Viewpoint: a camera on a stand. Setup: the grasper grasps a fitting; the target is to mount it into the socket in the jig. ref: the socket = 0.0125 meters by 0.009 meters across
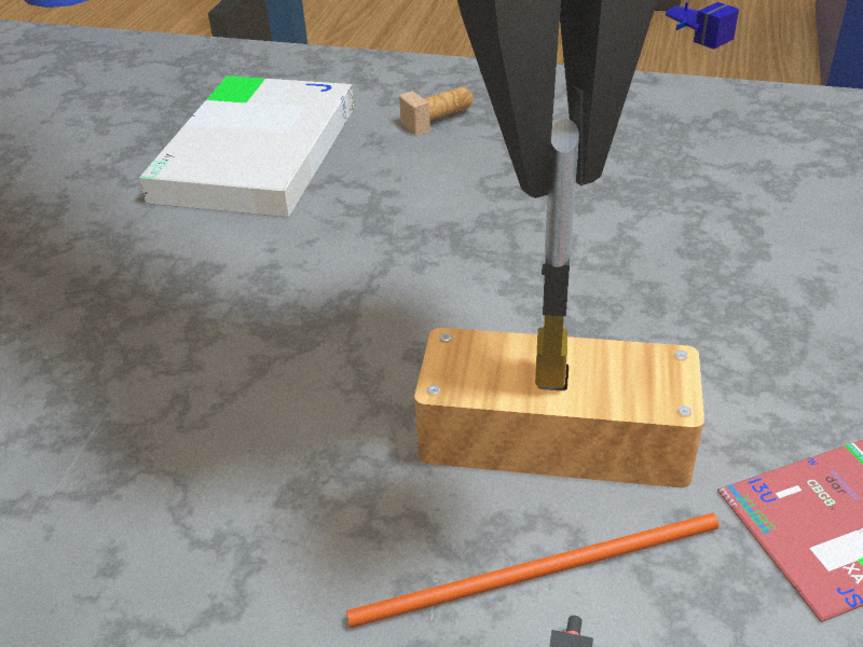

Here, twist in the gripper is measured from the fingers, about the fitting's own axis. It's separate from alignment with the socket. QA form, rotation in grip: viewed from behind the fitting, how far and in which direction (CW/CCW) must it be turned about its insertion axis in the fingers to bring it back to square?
30° CCW
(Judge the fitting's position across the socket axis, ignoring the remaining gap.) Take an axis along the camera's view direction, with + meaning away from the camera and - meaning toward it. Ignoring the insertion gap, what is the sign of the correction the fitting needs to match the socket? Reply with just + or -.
+
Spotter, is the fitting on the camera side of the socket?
Yes
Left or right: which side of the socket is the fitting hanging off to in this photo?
left
